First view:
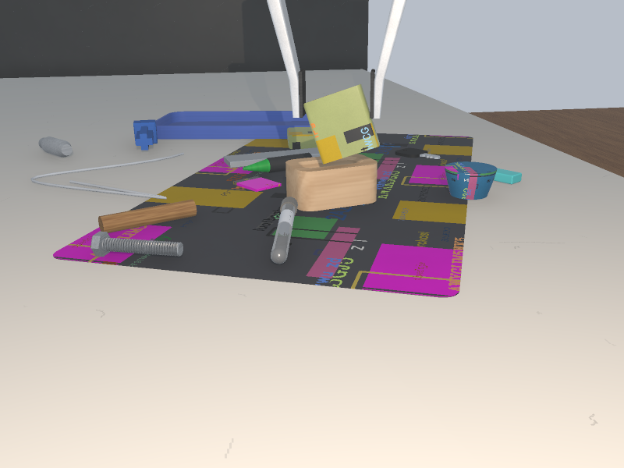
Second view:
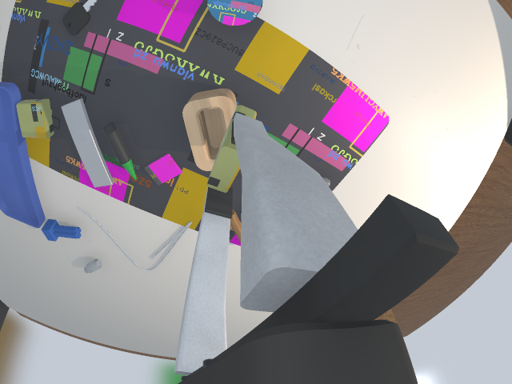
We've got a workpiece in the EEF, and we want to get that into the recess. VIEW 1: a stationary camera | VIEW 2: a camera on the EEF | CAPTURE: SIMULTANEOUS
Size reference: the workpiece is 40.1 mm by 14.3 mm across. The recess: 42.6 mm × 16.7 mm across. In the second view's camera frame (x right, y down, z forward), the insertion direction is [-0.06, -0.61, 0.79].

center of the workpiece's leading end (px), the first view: (351, 154)
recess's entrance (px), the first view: (331, 162)
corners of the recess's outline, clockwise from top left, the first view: (298, 162), (353, 156), (363, 161), (307, 167)
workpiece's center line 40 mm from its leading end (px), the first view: (333, 97)
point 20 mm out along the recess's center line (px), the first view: (331, 133)
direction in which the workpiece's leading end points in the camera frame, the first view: [0.32, 0.92, 0.21]
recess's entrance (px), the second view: (213, 136)
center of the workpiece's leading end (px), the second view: (237, 129)
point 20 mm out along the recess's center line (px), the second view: (211, 147)
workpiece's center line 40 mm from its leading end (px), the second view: (225, 169)
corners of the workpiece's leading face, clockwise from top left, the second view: (237, 103), (257, 111), (237, 150), (220, 144)
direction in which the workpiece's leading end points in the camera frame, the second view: [0.14, -0.79, 0.60]
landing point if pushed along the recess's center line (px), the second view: (237, 124)
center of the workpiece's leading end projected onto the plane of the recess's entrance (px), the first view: (351, 167)
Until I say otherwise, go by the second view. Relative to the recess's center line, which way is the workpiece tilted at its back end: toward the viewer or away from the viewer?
away
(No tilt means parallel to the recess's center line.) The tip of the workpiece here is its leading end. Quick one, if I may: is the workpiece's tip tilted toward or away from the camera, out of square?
Toward
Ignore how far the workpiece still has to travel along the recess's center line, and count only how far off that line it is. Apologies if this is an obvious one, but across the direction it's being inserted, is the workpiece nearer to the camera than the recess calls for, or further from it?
nearer
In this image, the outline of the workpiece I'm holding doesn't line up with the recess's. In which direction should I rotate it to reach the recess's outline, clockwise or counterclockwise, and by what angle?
Counterclockwise, 29°.
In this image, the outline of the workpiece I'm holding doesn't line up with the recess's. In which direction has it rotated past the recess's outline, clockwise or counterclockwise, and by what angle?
Clockwise, 29°.
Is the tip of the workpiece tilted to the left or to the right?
The tip is tilted to the right.
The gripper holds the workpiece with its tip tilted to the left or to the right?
The tip is tilted to the right.
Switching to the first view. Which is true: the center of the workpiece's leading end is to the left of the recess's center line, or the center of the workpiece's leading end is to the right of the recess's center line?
right
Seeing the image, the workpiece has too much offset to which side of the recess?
The right
